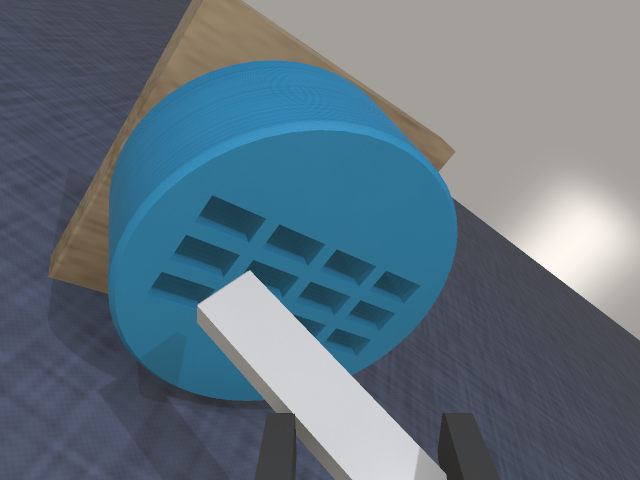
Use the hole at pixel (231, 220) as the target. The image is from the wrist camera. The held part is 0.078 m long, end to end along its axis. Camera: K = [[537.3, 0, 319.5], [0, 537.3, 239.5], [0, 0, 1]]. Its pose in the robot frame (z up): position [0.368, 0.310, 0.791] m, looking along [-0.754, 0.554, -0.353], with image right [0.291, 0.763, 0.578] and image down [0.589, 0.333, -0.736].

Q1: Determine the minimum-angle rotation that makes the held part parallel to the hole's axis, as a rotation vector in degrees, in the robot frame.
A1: [0, 2, -35]
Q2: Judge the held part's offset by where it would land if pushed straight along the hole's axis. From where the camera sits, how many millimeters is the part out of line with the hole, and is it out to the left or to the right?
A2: 7.9 mm, to the left
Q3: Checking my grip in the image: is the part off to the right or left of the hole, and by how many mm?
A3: Left, 7.9 mm
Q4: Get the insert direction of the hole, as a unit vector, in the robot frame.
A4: [-1.00, 0.00, 0.00]
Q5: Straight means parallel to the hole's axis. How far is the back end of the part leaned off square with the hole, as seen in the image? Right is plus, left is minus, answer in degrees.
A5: 26.0°
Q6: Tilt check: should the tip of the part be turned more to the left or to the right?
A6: right
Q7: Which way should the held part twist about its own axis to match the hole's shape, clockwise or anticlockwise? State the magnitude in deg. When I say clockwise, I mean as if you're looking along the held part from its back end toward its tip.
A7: clockwise, 35.5 degrees
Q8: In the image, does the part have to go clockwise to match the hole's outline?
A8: Yes.
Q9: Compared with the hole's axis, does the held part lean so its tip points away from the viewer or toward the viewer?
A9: toward
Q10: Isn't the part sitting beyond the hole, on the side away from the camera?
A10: Yes
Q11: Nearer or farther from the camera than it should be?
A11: farther
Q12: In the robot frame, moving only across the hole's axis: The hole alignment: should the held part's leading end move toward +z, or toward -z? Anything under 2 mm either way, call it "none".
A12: +z
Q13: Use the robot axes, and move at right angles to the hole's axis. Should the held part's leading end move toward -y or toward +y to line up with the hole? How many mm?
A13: -y, 0.4 mm
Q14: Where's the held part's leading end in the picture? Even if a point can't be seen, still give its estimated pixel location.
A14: [222, 295]
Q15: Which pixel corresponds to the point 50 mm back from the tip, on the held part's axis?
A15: [346, 429]
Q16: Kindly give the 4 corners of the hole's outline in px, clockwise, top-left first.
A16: [212, 195], [266, 218], [248, 243], [194, 222]
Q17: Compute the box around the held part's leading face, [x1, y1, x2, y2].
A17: [197, 271, 247, 319]
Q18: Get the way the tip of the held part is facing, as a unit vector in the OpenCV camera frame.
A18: [-0.69, -0.65, 0.31]
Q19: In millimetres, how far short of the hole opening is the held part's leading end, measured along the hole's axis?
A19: 21.3 mm
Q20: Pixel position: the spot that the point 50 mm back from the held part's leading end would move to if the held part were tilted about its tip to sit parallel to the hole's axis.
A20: [258, 451]
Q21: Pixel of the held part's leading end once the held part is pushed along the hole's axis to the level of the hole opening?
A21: [212, 249]
